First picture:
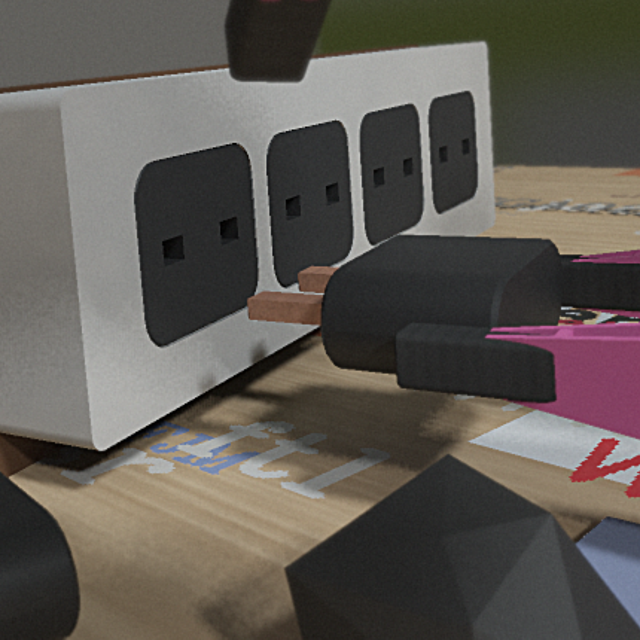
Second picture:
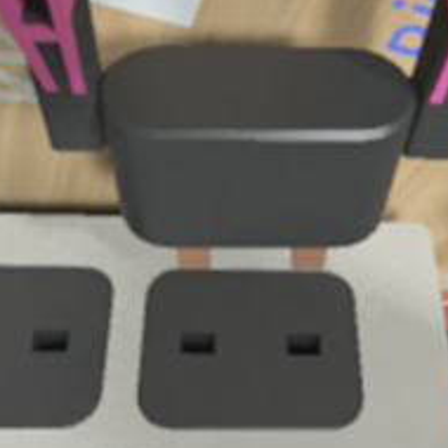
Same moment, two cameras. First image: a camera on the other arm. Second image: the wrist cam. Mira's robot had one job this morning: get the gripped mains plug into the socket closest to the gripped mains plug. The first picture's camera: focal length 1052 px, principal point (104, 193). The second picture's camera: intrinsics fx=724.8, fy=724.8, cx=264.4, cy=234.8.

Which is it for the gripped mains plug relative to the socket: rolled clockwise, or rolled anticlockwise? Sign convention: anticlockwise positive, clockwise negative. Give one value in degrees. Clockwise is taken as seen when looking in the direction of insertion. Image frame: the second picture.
+0.7
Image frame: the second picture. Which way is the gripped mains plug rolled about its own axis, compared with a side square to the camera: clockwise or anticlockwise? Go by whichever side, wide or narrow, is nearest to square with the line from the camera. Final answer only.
Anticlockwise
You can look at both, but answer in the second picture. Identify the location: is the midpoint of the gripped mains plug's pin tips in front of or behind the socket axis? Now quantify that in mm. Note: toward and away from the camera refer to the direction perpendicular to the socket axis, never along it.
9.9 mm behind
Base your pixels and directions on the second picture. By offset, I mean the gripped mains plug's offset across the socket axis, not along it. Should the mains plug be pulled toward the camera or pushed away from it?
pulled
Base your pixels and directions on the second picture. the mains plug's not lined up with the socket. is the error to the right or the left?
to the left
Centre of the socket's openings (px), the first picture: (202, 240)
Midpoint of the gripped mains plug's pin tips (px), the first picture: (279, 291)
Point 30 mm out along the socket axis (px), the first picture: (338, 243)
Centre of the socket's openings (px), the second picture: (251, 343)
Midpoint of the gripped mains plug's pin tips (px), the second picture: (251, 261)
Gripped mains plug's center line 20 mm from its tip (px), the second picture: (253, 201)
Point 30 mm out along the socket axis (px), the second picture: (257, 271)
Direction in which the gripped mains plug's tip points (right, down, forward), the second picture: [-0.04, 0.55, 0.83]
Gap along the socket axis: 16.6 mm
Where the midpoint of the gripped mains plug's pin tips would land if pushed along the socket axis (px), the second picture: (248, 301)
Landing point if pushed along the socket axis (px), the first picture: (207, 286)
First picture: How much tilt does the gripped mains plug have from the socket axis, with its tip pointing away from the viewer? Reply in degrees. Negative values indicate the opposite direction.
-1.2
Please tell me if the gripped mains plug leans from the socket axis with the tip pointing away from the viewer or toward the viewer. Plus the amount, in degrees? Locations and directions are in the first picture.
1.2° toward
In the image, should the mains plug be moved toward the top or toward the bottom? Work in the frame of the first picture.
Top
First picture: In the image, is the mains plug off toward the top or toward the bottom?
Bottom
